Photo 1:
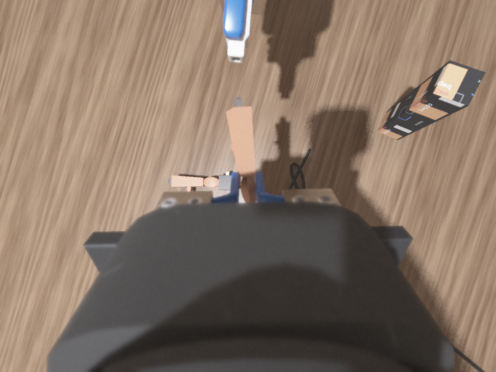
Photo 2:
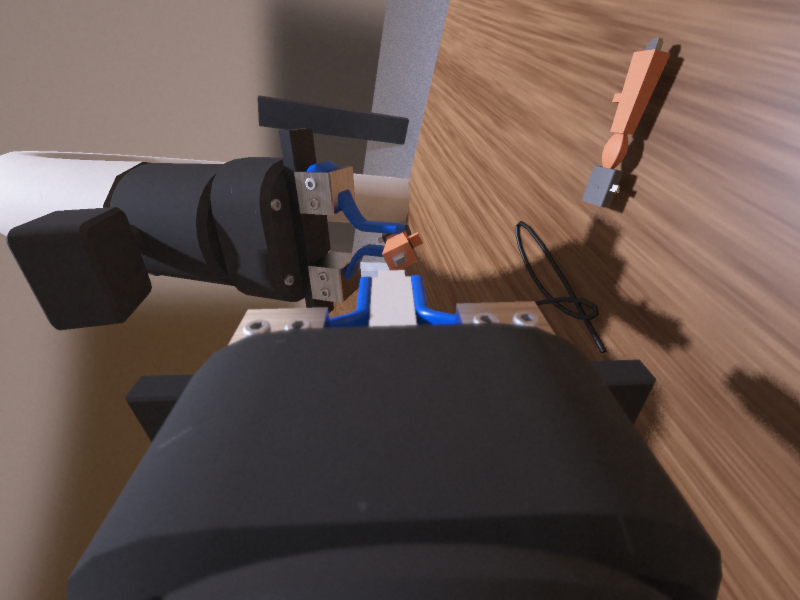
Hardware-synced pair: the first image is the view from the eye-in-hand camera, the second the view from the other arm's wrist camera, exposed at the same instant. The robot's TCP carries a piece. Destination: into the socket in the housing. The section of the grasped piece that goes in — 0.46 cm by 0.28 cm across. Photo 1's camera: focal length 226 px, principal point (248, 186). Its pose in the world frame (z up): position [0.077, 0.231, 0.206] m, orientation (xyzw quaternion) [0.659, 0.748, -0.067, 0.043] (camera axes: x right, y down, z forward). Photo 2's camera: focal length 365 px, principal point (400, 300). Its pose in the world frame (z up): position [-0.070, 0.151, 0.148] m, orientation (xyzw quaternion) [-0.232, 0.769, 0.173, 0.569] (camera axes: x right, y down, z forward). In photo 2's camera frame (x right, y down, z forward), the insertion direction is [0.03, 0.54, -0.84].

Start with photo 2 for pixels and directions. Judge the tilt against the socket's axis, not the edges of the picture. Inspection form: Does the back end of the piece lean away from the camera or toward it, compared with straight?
The back end leans 12° away from the camera.
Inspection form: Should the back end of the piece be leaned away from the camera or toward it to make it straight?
The back end should be leaned 12° toward the camera.
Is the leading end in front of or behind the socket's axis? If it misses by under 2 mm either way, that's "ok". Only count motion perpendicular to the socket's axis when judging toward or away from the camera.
ok
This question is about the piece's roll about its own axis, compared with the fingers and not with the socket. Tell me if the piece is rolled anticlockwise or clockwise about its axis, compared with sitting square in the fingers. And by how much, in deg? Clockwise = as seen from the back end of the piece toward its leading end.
Clockwise, 24°
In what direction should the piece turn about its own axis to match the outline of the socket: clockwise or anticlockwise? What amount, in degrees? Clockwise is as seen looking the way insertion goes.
Anticlockwise, 24°
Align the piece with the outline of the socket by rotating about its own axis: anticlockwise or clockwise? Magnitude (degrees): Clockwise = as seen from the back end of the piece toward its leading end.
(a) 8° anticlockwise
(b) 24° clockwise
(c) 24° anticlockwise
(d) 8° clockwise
c
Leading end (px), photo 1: (236, 98)
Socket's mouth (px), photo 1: (235, 59)
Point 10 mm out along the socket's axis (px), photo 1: (234, 85)
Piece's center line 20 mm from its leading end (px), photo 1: (242, 144)
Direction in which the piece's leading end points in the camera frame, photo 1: [-0.13, -0.98, -0.18]
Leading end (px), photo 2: (400, 261)
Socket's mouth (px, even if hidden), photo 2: (391, 278)
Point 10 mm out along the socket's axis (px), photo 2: (391, 263)
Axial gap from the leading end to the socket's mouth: 14.3 mm
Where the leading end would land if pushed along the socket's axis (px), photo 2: (402, 282)
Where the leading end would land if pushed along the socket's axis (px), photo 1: (239, 62)
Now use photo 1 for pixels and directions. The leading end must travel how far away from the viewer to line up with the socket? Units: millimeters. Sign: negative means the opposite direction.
-3.1
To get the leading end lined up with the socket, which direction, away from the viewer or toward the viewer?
Toward
